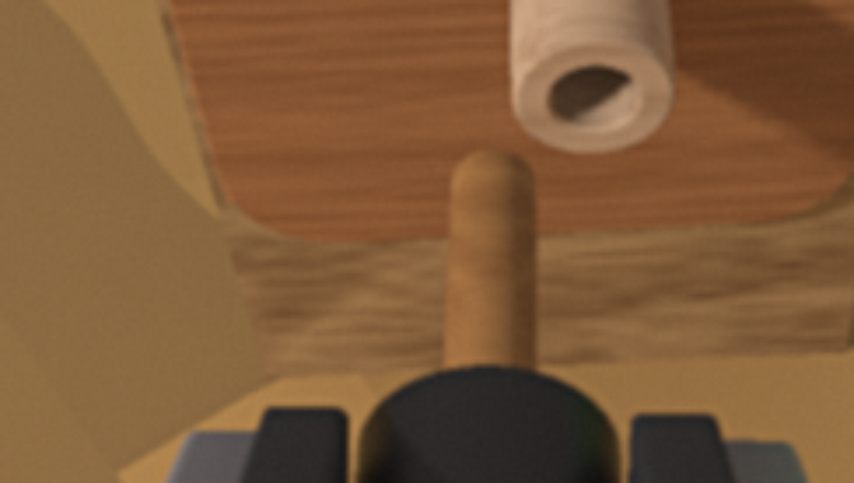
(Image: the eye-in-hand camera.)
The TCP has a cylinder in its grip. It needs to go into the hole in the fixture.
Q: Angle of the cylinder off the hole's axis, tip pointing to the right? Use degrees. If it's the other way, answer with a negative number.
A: 1
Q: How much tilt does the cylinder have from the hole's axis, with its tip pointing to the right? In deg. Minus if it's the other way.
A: 1
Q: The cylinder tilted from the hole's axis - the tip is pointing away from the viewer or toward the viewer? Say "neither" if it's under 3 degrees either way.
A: Away
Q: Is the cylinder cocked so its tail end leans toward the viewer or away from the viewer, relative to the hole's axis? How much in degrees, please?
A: Toward, 10 degrees
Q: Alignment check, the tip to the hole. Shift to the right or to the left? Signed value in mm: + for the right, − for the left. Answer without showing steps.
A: 8.5
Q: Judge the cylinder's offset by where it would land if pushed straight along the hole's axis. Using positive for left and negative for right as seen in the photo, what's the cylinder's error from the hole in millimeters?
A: +8.5 mm
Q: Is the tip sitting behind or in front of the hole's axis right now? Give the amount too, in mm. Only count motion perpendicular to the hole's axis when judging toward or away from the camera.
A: In front, 1.4 mm
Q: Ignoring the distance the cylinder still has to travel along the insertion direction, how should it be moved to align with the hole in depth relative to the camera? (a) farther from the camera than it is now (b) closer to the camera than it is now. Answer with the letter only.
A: a
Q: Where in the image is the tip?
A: (493, 183)
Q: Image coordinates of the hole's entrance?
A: (594, 100)
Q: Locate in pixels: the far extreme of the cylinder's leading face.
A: (495, 216)
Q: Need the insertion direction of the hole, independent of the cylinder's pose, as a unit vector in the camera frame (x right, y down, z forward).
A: [0.01, -0.84, 0.54]
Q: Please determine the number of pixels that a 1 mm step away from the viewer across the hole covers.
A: 8.3
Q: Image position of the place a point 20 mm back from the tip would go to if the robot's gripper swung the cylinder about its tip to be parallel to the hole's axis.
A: (495, 384)
